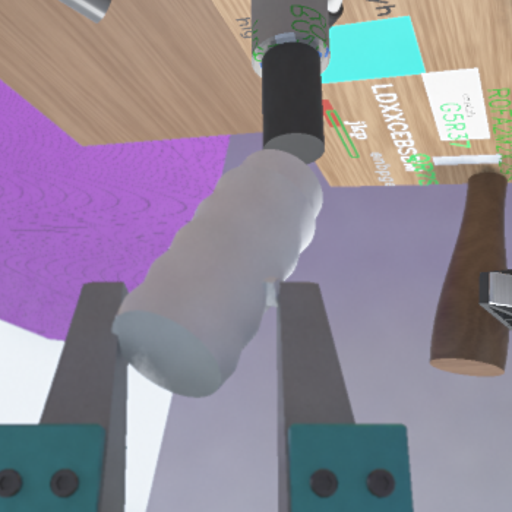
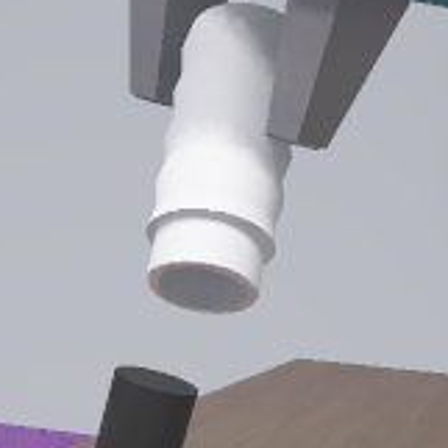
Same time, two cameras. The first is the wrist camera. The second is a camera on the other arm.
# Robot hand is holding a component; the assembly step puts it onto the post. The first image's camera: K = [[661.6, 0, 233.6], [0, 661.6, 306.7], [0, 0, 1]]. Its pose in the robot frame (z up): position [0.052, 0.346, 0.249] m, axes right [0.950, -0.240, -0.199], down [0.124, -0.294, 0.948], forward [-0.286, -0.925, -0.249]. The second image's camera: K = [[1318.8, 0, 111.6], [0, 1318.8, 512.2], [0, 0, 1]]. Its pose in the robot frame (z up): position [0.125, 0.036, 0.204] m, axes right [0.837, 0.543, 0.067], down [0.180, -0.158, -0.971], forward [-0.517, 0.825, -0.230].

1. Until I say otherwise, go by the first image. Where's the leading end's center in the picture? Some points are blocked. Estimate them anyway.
(280, 188)

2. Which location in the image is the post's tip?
(293, 150)

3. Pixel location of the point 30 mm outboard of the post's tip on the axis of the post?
(297, 276)

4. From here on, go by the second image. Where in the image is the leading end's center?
(202, 289)

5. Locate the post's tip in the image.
(156, 380)

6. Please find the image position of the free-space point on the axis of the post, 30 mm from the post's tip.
(207, 193)

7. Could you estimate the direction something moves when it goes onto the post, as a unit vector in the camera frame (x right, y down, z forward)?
[-0.25, 0.91, 0.32]

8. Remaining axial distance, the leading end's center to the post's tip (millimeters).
14 mm

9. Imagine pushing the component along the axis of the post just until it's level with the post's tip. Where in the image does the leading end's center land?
(178, 373)

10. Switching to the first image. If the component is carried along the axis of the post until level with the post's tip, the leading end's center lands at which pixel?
(278, 127)

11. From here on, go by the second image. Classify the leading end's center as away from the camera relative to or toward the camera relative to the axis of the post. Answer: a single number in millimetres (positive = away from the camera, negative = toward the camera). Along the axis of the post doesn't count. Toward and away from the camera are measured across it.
9

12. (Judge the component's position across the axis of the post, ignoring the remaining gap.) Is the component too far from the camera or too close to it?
Too far from the camera, by 9 mm.

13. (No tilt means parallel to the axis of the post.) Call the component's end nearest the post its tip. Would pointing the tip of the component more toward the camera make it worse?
Yes

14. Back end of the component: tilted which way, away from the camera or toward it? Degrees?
Away from the camera, 34°

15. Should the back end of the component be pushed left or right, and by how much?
Right, 4°

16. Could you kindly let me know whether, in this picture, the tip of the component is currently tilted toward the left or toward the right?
The tip is tilted toward the right.

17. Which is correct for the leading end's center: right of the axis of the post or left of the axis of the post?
right

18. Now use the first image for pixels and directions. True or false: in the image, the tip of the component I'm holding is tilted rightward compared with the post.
True

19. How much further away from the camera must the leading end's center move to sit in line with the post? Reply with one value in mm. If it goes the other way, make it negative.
9

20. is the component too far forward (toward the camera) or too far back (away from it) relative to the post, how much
too far forward, 9 mm
